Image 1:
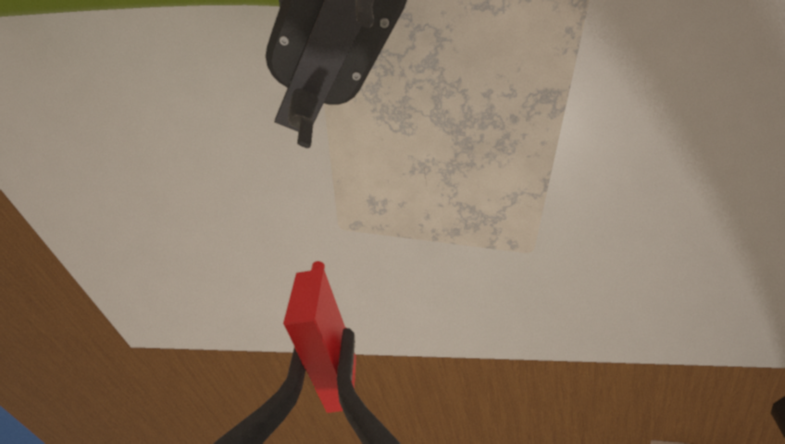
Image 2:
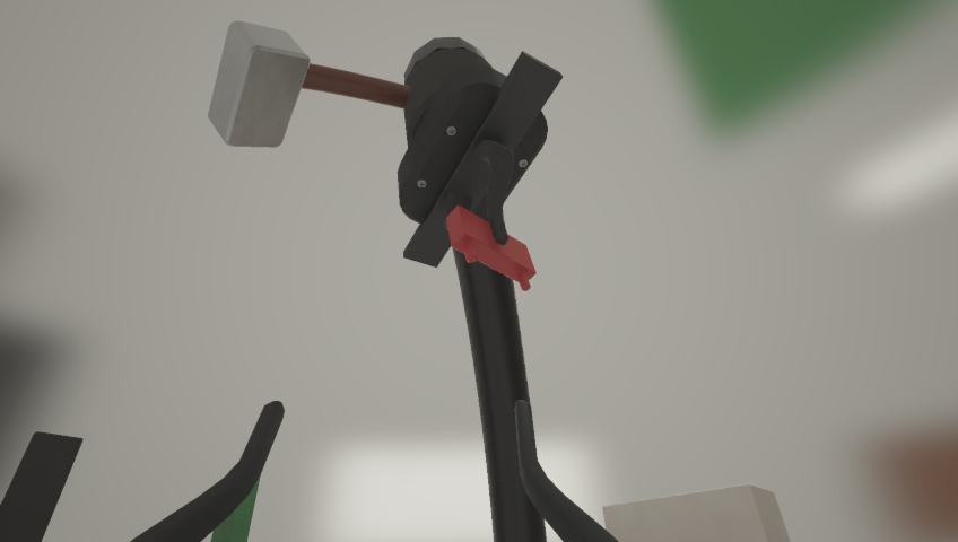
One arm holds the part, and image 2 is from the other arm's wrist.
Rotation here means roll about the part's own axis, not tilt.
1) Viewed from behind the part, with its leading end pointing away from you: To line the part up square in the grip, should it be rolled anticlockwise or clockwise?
Clockwise

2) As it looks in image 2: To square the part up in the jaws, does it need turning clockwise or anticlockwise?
Anticlockwise

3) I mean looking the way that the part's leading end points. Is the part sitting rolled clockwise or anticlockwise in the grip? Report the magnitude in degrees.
Anticlockwise, 11 degrees
